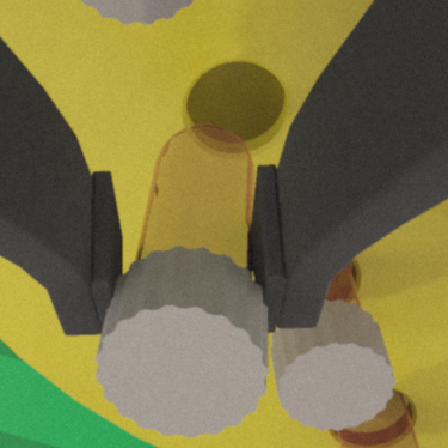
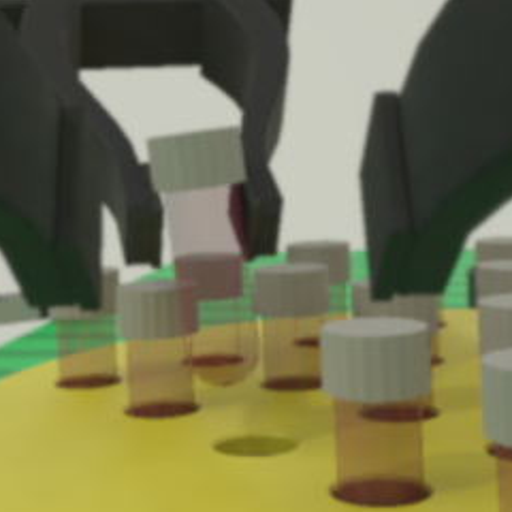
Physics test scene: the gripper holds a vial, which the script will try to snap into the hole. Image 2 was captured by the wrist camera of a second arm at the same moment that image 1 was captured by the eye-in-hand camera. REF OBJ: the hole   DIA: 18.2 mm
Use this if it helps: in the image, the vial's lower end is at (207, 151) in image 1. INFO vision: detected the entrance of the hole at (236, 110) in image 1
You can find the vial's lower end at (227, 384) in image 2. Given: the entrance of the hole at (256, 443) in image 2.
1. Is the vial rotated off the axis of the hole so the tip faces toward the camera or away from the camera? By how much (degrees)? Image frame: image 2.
away, 1°

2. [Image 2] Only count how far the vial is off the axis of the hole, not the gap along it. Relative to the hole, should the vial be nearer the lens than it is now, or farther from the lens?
Farther

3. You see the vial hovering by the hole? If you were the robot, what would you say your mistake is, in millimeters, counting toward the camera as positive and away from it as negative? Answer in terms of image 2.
+1.8 mm

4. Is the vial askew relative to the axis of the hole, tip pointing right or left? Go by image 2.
right

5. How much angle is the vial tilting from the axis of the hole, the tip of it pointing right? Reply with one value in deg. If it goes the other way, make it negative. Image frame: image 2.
5

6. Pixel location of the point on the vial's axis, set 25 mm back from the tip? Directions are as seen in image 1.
(197, 232)

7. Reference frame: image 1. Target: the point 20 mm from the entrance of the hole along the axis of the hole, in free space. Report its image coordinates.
(245, 164)

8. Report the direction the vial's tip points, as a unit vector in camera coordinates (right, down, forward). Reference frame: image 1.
[0.10, -0.52, 0.85]

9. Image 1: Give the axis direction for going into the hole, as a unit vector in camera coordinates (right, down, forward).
[0.01, -0.53, 0.85]

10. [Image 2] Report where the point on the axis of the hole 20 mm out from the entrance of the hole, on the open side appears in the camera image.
(252, 352)

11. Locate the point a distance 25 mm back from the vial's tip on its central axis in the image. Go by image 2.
(211, 271)

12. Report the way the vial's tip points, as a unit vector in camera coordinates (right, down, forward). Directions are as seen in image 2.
[0.14, 0.99, 0.03]

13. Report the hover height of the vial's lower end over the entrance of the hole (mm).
13.7 mm

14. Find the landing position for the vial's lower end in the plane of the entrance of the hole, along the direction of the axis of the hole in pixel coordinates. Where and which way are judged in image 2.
(230, 447)

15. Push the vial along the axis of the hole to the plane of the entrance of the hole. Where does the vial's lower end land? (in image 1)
(204, 115)
